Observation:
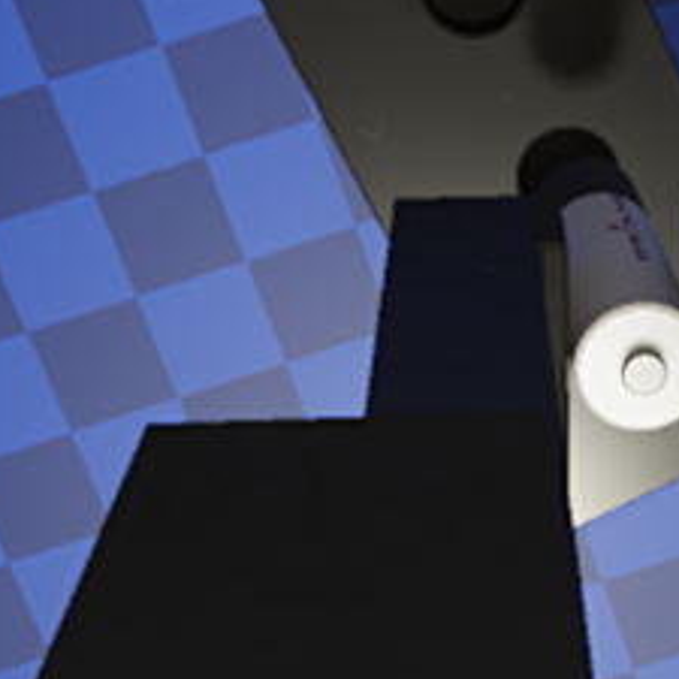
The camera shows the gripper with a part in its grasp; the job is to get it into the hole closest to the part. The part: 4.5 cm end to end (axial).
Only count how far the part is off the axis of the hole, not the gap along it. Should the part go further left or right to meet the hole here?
left

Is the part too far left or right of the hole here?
right

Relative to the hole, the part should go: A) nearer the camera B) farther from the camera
B
